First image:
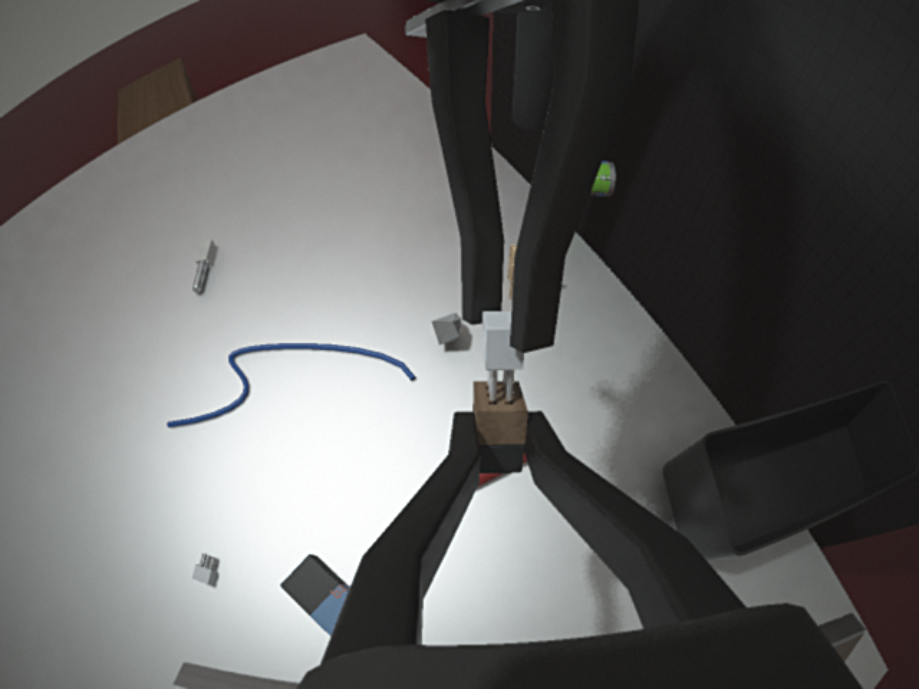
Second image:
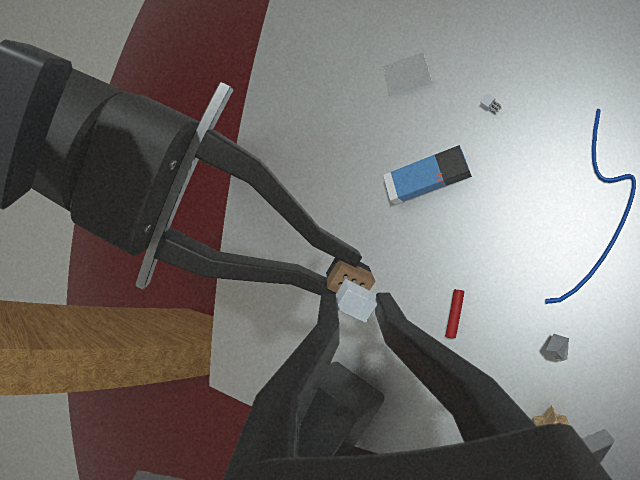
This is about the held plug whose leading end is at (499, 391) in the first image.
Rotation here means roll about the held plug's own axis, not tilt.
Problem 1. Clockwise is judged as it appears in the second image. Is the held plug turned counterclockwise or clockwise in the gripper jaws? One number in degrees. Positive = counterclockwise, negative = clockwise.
-29.5
